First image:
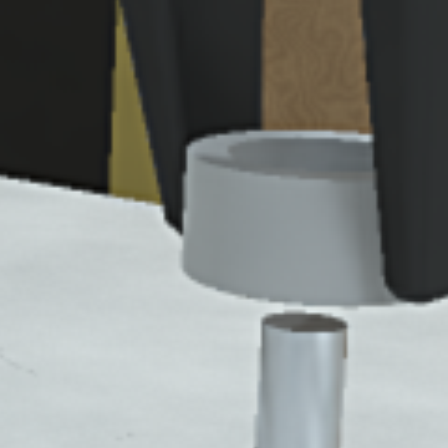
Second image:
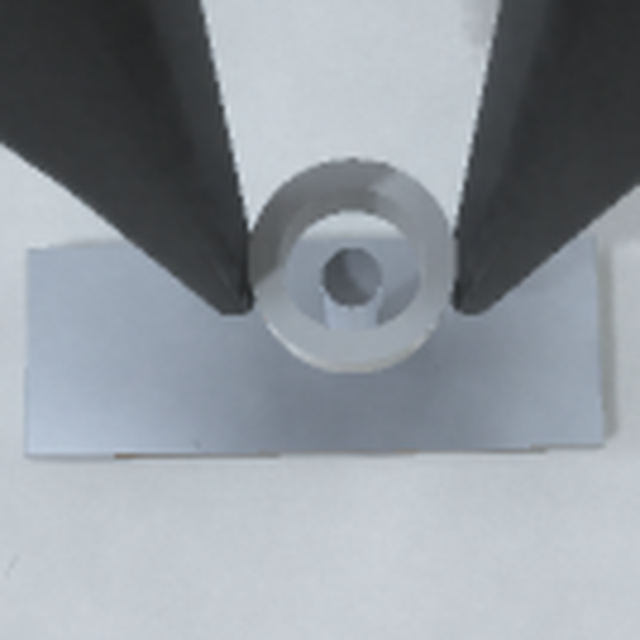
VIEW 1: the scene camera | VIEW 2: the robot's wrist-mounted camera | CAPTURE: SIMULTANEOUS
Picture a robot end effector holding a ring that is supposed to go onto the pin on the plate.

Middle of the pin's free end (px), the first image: [304, 322]
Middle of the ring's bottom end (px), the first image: [314, 276]
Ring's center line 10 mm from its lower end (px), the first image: [321, 164]
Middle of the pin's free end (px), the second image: [352, 277]
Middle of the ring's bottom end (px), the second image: [352, 277]
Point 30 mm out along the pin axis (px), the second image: [351, 218]
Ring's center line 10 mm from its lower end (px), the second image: [352, 260]
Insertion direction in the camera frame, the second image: [-0.02, 0.05, 1.00]
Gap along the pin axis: 4 mm
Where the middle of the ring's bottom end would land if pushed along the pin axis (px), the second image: [352, 284]
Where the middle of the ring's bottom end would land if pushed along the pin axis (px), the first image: [311, 321]
